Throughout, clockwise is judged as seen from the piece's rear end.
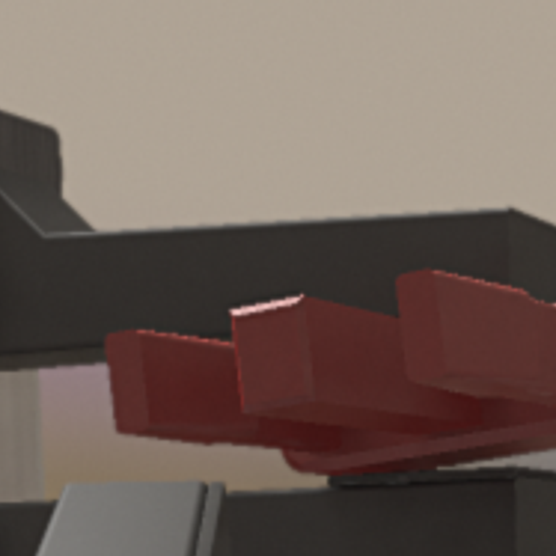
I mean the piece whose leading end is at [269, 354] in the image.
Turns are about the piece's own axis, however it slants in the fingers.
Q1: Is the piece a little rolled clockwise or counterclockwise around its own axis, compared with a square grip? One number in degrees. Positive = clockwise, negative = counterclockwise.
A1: 6
